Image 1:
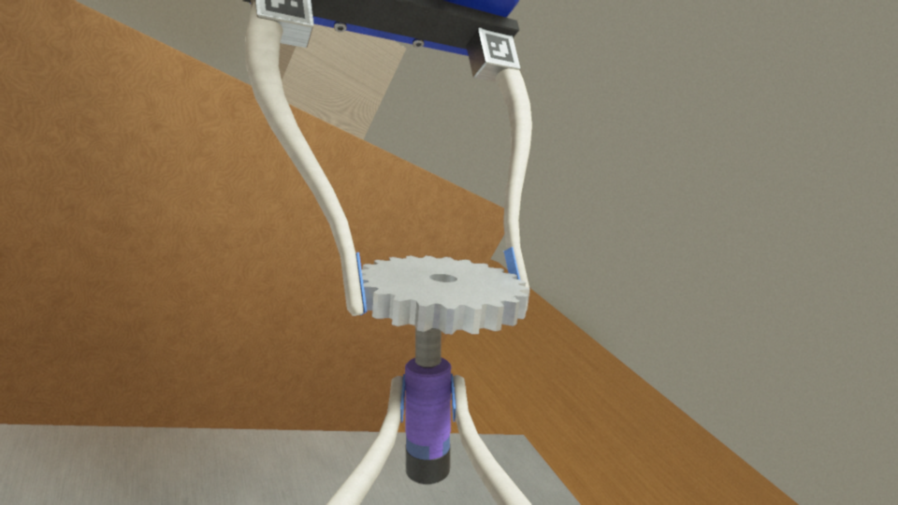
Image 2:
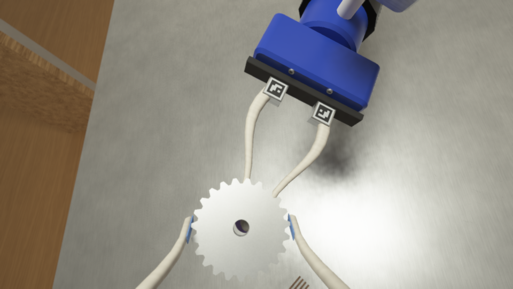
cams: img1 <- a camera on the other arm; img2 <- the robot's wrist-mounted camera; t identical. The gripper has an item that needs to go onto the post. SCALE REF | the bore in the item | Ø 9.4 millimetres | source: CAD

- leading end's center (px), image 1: (441, 299)
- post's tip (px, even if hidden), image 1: (428, 320)
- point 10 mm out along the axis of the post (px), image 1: (428, 291)
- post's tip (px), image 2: (248, 224)
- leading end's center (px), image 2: (241, 226)
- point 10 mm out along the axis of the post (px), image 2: (249, 227)
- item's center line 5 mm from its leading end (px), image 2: (241, 227)
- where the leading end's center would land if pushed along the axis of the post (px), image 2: (240, 225)
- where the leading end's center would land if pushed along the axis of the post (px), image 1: (441, 318)
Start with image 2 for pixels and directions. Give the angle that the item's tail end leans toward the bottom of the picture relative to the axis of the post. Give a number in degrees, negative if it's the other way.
-3
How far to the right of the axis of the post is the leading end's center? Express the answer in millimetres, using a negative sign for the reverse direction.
-4.8
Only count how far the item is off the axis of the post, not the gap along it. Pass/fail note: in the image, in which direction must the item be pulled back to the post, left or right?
Right
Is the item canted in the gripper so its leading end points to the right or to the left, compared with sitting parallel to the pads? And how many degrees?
0°
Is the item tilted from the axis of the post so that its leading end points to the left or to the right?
right
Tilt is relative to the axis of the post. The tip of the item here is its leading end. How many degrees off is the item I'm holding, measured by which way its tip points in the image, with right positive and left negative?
4°
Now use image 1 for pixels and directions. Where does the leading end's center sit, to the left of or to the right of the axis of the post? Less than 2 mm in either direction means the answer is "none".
right
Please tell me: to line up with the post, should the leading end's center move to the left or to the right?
left
